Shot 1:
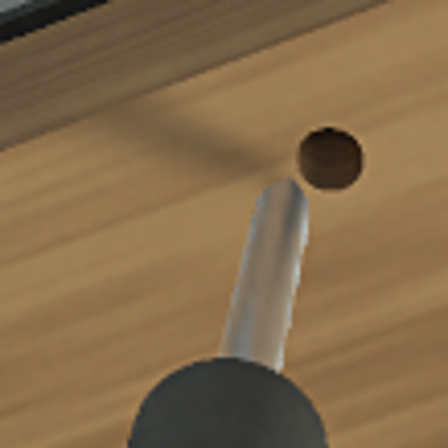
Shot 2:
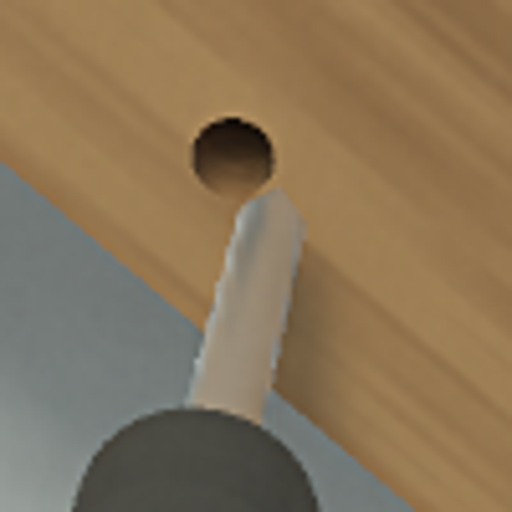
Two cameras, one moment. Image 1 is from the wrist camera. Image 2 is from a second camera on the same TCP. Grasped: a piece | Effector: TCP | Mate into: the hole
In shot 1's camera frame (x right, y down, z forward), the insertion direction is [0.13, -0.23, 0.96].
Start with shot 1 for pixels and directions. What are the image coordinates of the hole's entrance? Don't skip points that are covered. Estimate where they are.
(330, 159)

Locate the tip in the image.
(289, 179)

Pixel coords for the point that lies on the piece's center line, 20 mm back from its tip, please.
(259, 316)

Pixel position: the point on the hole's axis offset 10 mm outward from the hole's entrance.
(317, 223)

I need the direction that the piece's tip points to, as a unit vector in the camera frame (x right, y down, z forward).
[0.13, -0.23, 0.96]

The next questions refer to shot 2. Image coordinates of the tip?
(278, 192)

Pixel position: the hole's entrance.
(233, 158)

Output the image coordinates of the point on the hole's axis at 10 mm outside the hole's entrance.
(211, 234)

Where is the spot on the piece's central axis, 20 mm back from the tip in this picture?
(237, 358)

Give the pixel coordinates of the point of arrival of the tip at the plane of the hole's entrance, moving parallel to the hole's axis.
(279, 191)

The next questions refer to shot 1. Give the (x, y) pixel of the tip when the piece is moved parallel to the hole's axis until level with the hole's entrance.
(289, 179)

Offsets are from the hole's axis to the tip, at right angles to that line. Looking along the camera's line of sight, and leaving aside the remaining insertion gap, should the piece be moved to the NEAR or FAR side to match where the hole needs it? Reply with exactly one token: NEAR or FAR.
NEAR

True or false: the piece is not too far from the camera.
False

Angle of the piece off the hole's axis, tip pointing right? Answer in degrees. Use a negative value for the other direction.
0

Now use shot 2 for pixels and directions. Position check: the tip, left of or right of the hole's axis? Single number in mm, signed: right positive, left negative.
2

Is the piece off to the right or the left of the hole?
It's off to the right.
